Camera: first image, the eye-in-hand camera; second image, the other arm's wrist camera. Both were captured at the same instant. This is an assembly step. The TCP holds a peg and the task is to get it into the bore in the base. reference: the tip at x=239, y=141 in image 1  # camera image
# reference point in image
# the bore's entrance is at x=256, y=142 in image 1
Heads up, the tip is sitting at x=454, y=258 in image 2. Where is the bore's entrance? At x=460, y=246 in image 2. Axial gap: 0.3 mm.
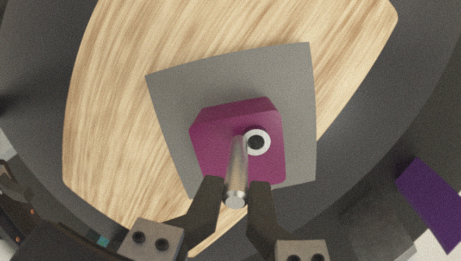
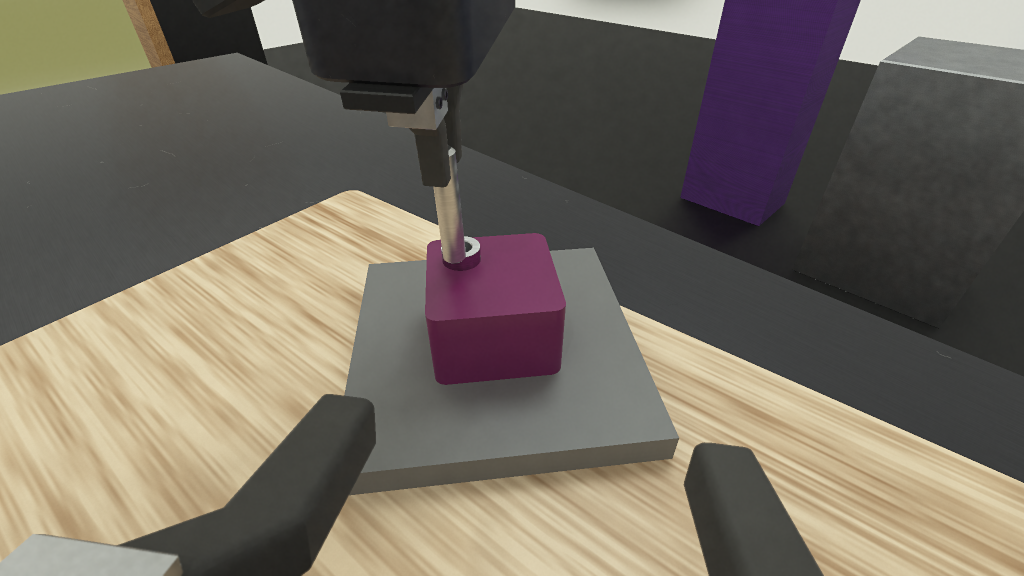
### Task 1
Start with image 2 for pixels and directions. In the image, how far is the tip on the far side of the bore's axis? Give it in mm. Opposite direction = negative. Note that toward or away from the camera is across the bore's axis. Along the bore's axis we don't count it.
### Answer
-11.8
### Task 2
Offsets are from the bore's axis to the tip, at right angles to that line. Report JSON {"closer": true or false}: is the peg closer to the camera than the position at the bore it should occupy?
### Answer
{"closer": true}
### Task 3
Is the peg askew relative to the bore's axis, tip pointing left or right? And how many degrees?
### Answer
Right, 1°
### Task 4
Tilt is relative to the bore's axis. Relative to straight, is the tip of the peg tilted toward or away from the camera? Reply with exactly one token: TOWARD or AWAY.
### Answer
AWAY
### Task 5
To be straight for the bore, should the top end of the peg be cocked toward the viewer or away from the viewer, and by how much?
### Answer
Away from the viewer, 2°
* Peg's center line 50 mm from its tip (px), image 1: x=236, y=186
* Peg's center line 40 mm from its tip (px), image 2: x=446, y=191
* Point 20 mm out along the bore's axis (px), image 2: x=457, y=214
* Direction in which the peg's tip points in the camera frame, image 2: [0.02, 0.76, 0.65]
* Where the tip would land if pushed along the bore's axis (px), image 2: x=455, y=259
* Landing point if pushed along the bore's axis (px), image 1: x=239, y=141
